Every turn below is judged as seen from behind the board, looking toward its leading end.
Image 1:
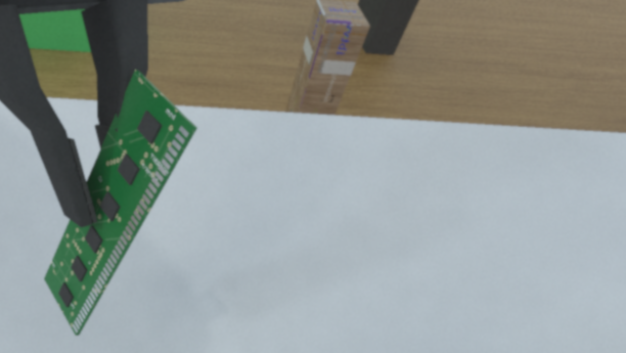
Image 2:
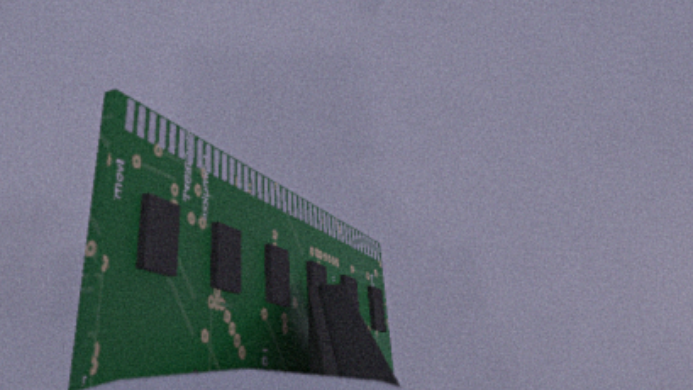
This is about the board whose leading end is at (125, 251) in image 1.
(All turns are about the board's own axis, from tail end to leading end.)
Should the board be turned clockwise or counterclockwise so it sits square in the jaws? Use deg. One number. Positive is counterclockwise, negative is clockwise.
-27
